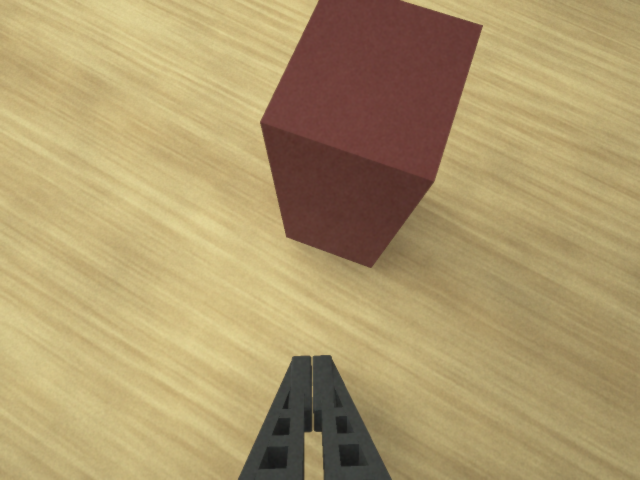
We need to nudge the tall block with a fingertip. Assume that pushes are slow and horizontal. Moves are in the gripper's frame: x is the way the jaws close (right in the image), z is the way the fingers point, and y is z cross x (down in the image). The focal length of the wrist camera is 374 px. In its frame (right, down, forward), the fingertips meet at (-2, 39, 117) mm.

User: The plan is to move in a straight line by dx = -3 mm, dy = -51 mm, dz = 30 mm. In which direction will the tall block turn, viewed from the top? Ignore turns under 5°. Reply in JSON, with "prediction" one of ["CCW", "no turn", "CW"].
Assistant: {"prediction": "CW"}

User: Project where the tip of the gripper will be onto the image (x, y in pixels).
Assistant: (299, 190)

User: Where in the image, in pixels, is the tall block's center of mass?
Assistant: (355, 162)
